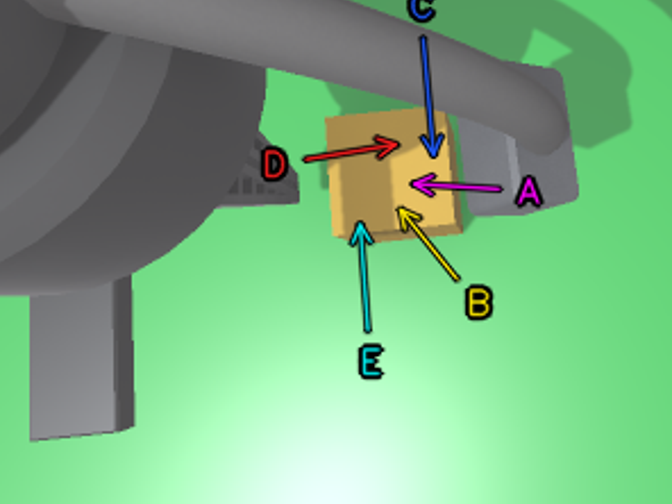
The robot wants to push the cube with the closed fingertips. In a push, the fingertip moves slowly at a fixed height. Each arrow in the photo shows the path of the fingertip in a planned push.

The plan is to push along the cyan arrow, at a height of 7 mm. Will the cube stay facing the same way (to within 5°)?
No.
